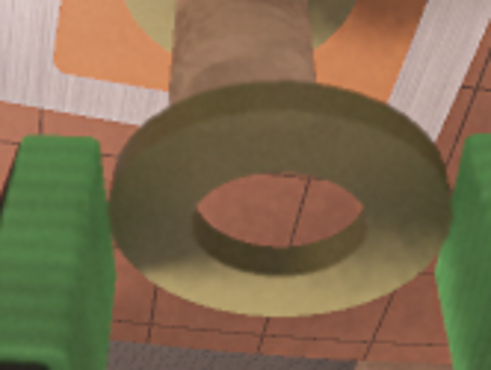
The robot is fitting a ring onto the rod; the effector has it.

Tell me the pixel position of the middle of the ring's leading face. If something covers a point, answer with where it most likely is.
(280, 197)
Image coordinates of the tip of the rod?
(243, 105)
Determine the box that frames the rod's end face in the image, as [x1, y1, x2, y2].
[182, 57, 303, 150]
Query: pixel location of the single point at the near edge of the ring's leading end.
(277, 78)
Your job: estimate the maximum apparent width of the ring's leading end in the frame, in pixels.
335
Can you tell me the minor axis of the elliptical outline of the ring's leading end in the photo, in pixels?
207
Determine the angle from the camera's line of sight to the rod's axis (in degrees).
39.9
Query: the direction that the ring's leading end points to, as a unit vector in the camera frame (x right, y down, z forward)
[0.04, -0.64, 0.77]
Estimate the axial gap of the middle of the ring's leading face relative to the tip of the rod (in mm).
17
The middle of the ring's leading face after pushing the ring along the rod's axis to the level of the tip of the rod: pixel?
(274, 107)
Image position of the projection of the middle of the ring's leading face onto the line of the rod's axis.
(244, 195)
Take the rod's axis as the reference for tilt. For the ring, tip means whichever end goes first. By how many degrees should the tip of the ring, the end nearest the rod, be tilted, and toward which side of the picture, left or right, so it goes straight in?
2.6° to the left
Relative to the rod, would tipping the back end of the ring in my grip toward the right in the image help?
Yes
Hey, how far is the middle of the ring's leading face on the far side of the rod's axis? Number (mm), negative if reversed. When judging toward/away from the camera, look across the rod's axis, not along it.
1
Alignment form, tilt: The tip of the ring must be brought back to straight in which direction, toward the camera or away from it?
The tip must be brought back 6.3° away from the camera.
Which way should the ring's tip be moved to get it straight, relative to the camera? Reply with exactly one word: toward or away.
away
